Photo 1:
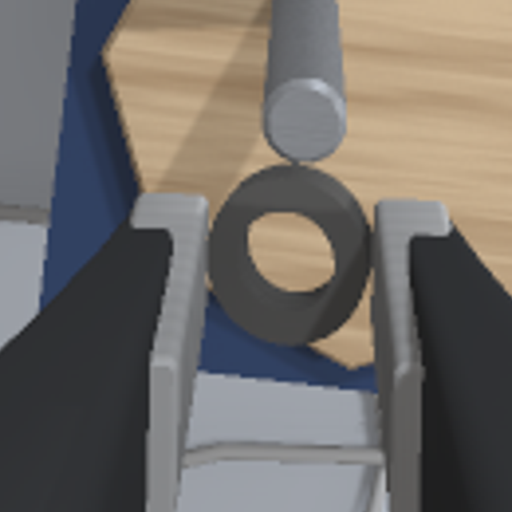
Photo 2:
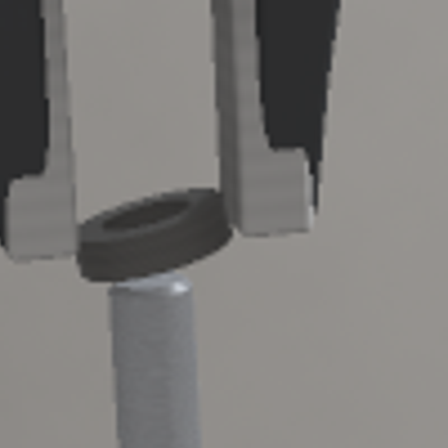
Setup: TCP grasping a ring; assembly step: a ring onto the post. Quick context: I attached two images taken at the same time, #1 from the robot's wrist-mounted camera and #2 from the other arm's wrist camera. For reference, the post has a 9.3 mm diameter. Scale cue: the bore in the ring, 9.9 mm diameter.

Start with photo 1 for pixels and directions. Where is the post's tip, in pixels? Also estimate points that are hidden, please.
(304, 123)
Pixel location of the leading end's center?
(295, 243)
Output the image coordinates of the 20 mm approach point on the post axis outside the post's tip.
(304, 197)
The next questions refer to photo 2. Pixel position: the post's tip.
(150, 279)
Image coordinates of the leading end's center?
(156, 256)
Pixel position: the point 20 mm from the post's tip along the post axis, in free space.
(140, 102)
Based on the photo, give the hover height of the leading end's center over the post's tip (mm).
5.2
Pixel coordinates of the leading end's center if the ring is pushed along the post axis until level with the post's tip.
(159, 303)
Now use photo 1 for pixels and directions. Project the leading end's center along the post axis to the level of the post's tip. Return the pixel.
(295, 222)
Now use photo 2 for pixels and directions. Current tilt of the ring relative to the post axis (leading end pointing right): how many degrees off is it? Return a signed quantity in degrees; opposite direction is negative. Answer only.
11
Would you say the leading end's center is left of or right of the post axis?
Right
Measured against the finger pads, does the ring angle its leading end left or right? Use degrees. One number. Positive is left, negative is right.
-11
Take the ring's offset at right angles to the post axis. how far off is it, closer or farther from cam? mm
closer, 10.6 mm
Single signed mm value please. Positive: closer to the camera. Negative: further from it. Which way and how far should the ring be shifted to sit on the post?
-10.6
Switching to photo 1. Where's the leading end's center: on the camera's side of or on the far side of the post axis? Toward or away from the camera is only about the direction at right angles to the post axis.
Far side
